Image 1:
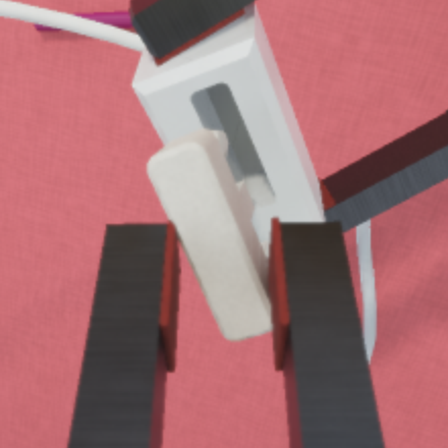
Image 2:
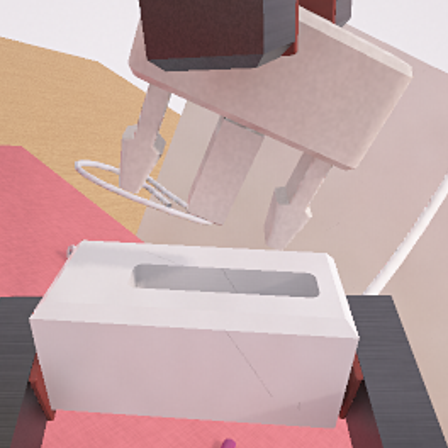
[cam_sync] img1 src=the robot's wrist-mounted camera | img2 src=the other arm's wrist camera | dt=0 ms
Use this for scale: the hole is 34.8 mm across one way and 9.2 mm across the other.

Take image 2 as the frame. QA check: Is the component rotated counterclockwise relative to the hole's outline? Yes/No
Yes
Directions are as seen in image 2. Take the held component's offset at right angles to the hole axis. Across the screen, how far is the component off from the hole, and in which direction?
4.0 mm to the left
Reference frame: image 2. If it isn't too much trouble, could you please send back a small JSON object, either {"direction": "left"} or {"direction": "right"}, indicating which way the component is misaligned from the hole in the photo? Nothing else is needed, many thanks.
{"direction": "left"}
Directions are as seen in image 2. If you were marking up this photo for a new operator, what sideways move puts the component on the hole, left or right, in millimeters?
Right, 4.0 mm
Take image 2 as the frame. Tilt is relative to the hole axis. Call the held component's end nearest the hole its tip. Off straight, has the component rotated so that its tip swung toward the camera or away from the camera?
Away from the camera
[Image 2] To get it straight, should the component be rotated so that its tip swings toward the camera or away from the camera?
Toward the camera
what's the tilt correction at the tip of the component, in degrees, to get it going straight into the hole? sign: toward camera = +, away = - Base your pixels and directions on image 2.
+4°
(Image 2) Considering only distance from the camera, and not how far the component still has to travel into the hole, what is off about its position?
It is too far from the camera
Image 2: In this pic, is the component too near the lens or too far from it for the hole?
Too far
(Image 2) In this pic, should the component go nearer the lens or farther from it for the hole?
Nearer
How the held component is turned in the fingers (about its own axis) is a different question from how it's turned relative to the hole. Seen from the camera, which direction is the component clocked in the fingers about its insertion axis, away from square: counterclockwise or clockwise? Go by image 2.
counterclockwise
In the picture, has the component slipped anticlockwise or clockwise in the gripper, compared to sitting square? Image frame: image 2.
anticlockwise
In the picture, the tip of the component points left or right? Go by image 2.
left
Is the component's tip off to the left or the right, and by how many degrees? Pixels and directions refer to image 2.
The left, 21°
